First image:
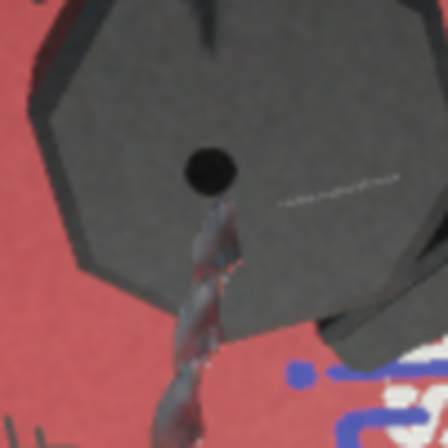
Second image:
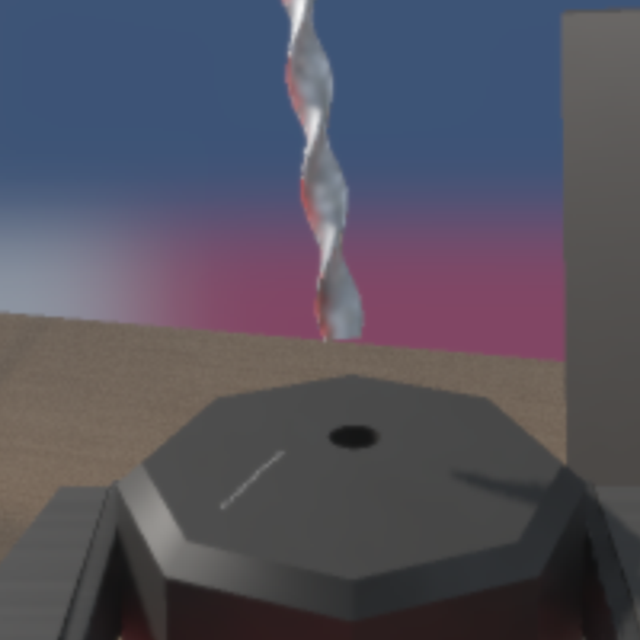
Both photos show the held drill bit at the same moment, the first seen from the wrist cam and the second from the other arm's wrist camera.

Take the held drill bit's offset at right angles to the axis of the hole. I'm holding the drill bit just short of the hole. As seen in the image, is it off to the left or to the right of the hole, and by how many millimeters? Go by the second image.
To the left, 1.1 mm

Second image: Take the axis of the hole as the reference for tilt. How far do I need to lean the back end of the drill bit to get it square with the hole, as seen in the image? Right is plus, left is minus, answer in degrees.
7°

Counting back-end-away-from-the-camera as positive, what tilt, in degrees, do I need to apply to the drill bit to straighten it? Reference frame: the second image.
-20 degrees

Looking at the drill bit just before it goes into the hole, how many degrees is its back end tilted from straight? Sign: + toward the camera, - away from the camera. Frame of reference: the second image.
-20°

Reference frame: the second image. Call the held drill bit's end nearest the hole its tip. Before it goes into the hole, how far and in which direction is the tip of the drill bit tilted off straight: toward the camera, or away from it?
20° toward the camera
